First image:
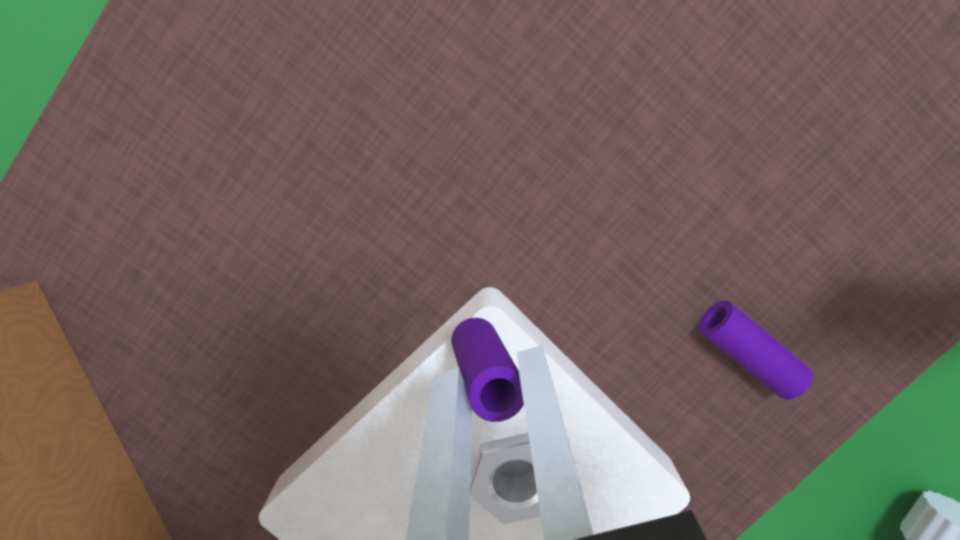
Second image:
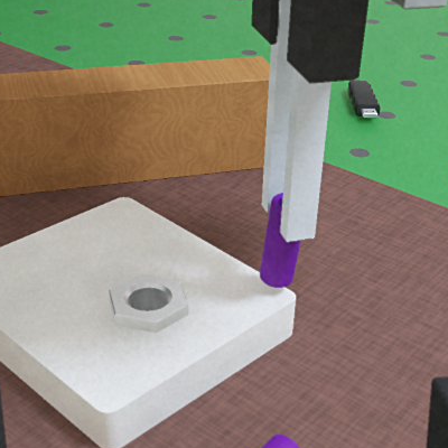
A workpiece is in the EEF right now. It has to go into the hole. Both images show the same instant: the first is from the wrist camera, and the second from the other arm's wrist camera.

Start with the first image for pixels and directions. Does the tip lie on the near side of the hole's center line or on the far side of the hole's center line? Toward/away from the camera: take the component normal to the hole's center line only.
Near side
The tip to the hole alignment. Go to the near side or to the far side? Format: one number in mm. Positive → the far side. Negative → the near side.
44
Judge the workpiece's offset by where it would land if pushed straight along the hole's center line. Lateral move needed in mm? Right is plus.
9 mm
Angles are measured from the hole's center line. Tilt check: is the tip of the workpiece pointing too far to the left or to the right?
left
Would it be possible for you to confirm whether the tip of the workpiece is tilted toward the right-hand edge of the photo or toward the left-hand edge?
It is tilted toward the left-hand edge.
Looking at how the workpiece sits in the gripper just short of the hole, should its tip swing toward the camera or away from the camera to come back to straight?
Its tip should swing 3° toward the camera.
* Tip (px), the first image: x=474, y=339
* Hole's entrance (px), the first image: x=517, y=484
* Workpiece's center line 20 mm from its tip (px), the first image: x=488, y=371
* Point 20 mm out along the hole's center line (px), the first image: x=522, y=538
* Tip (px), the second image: x=276, y=275
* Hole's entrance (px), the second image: x=148, y=296
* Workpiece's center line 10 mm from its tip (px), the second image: x=280, y=254
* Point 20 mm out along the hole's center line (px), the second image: x=146, y=245
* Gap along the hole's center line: 1 mm
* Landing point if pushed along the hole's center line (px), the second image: x=276, y=278
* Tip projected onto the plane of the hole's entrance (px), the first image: x=474, y=337
